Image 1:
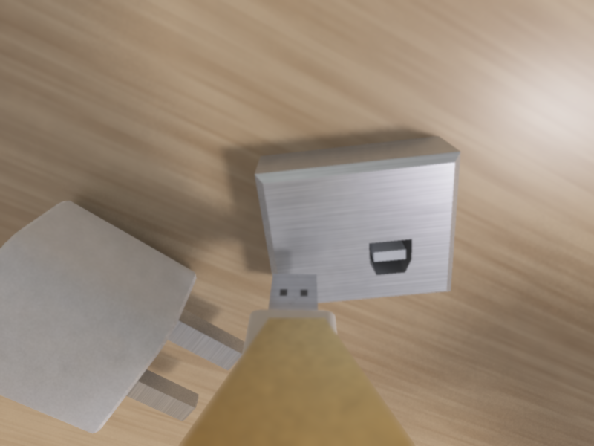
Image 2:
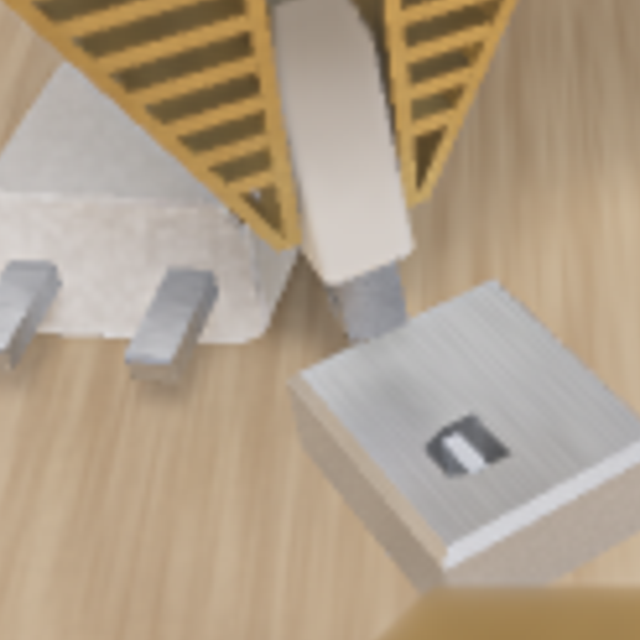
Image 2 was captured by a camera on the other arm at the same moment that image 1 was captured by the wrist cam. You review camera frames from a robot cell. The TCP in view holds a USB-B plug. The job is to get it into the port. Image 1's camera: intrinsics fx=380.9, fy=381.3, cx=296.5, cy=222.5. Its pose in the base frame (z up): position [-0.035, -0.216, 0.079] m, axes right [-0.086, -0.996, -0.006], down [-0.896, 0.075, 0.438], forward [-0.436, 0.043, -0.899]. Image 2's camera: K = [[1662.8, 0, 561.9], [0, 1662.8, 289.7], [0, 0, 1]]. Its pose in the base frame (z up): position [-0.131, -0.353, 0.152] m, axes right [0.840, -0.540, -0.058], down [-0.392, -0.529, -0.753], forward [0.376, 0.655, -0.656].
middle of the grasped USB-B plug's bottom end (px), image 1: [294, 289]
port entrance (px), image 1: [390, 257]
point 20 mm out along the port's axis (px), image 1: [418, 325]
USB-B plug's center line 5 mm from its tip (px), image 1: [294, 306]
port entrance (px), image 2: [464, 447]
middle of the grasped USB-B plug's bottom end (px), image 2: [369, 318]
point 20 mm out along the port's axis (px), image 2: [446, 319]
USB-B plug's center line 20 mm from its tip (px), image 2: [338, 186]
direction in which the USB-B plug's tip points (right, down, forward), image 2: [0.09, 0.75, 0.65]
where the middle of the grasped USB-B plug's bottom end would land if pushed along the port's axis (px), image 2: [376, 358]
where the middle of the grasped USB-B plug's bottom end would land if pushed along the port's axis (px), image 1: [295, 269]

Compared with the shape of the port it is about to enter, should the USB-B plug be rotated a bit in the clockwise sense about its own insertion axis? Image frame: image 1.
No

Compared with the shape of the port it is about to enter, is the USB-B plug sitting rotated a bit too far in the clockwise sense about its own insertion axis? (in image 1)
Yes

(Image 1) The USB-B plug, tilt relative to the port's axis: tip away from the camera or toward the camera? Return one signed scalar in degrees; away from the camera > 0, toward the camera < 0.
-1.6

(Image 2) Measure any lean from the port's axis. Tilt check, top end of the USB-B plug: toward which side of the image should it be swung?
Right

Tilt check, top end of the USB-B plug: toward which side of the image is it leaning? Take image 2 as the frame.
Left
